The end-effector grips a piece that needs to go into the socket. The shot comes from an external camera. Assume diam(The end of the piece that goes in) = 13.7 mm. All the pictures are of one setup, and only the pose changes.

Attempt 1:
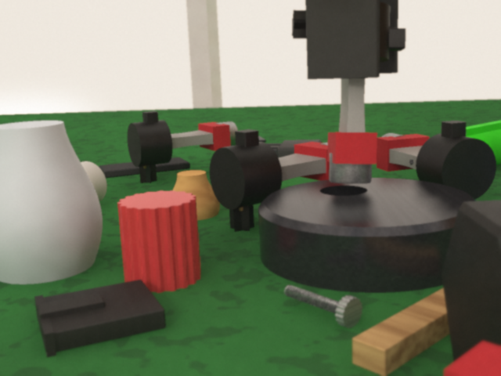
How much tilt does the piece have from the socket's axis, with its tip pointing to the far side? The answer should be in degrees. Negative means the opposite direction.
-8
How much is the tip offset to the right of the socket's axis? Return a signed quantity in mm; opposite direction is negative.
2
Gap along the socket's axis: 3 mm

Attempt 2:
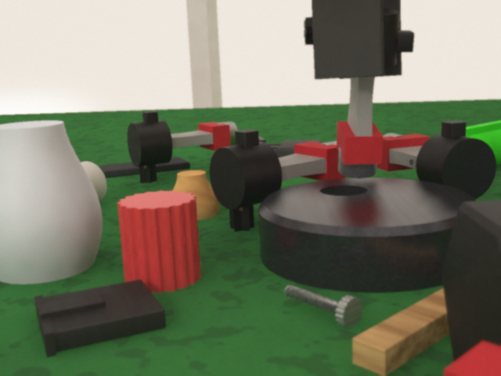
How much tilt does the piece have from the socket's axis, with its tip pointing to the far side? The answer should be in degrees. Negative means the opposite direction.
9
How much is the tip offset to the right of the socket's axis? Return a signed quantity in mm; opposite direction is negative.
5
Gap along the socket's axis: 2 mm

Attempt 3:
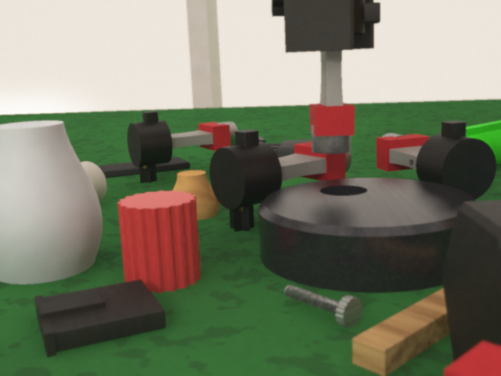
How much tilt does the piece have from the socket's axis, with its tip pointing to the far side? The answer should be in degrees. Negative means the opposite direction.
-2
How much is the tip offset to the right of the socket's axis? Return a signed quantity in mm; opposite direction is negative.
-4
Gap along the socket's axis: 11 mm
